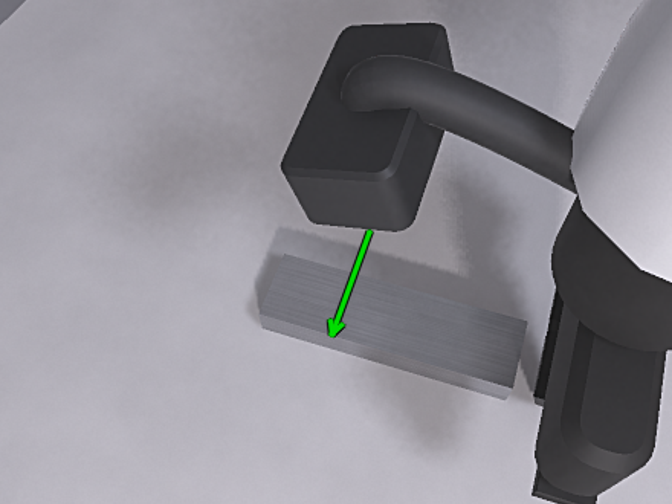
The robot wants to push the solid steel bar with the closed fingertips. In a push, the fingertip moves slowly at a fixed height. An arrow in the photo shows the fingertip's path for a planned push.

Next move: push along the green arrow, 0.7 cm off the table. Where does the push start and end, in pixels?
From (369, 232) to (332, 334)

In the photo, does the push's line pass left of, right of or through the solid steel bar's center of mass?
Left of it

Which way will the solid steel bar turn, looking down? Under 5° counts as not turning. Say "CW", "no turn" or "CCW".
CCW
